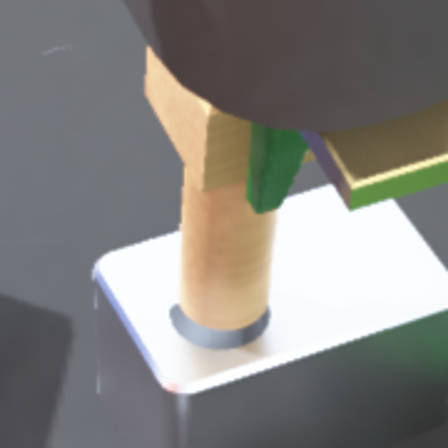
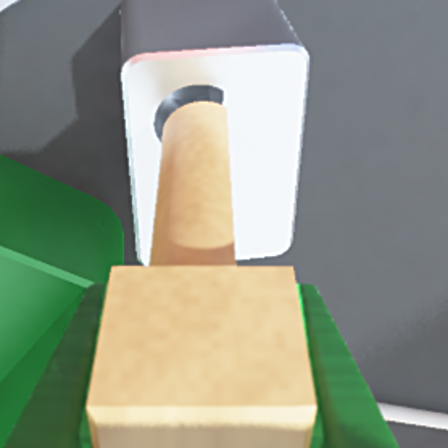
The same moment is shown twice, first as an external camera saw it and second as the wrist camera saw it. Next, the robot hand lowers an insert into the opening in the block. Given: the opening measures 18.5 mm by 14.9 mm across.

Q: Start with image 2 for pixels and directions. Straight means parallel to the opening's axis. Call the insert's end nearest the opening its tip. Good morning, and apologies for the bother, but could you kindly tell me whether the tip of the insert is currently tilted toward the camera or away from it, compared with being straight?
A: Away
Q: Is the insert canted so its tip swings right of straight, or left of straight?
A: Right
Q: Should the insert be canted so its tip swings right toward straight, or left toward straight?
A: Left
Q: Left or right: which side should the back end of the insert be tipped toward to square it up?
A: Right
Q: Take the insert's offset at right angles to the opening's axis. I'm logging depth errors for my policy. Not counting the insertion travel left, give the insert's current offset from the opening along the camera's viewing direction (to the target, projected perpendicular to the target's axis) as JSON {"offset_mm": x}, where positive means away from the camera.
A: {"offset_mm": 1.1}
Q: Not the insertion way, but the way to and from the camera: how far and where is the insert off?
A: 1.1 mm too far from the camera
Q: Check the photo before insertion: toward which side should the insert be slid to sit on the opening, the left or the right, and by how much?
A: The left, 0.8 mm
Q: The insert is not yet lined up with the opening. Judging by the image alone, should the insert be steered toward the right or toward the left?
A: Toward the left
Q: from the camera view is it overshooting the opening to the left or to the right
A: to the right
